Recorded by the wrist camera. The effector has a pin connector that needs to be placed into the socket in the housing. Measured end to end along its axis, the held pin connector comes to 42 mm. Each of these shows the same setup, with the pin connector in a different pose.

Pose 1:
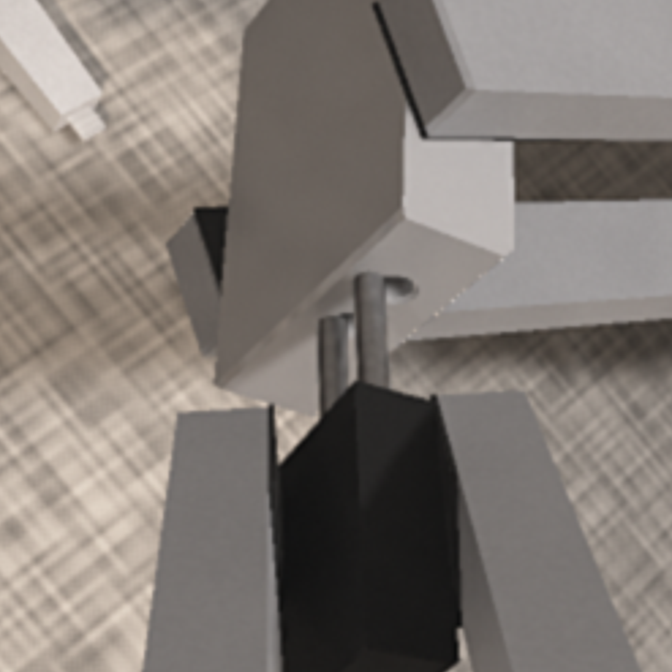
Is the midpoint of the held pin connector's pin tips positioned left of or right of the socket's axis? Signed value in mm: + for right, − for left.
-2
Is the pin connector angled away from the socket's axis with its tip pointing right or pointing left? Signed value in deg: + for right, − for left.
-4
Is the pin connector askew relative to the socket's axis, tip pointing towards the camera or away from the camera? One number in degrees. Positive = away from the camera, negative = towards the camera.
4
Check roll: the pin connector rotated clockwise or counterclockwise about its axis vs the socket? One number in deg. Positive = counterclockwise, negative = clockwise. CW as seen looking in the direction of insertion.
3
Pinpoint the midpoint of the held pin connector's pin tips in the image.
(349, 303)
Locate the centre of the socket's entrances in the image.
(373, 308)

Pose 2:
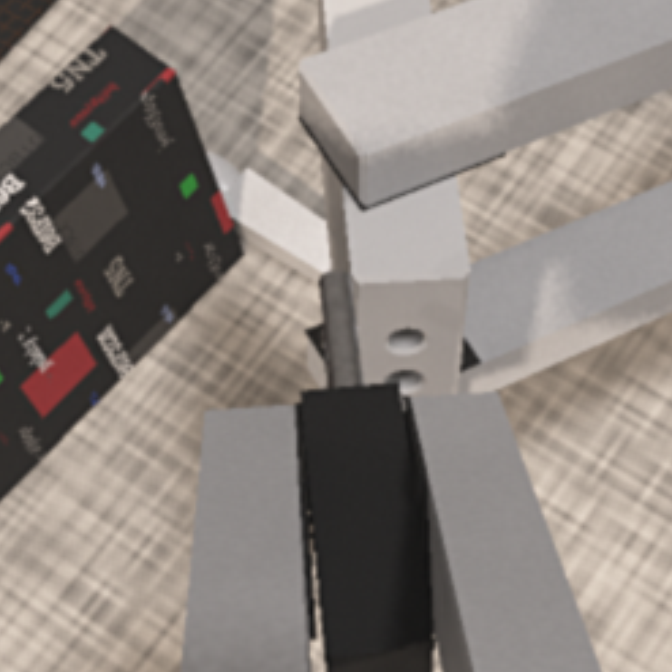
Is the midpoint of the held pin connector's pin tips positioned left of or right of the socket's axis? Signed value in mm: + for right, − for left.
-7
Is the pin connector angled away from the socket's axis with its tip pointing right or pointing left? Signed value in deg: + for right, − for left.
-1
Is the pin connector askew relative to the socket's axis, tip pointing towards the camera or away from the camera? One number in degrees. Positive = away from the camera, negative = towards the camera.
0
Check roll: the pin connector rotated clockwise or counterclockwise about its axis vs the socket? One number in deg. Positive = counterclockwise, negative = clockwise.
1
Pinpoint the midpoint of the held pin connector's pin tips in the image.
(335, 304)
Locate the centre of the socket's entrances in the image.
(405, 362)

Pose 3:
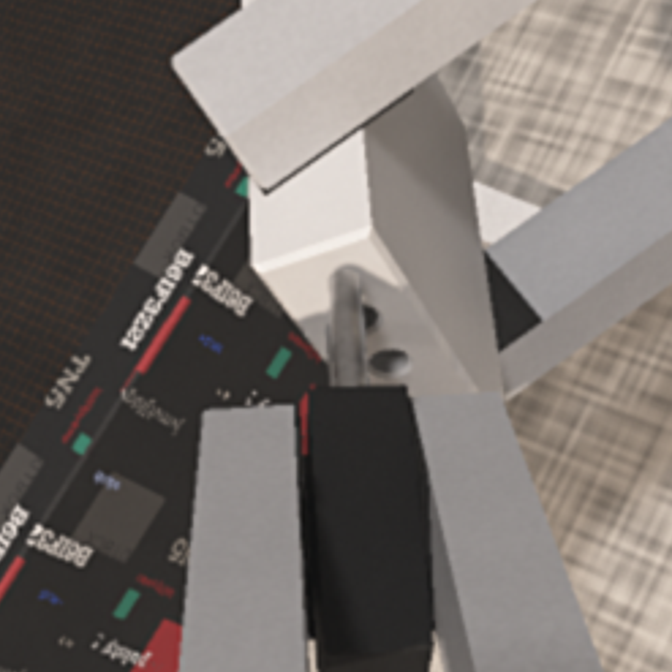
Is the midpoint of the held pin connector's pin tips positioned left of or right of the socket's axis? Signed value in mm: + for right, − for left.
-3
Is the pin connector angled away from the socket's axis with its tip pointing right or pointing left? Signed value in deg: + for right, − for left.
0
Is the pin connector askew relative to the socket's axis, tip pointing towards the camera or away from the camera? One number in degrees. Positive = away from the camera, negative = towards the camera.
-3
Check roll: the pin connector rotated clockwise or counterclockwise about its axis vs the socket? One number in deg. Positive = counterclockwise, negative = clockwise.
-26
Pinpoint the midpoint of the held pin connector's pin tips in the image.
(342, 304)
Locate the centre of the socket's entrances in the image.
(374, 342)
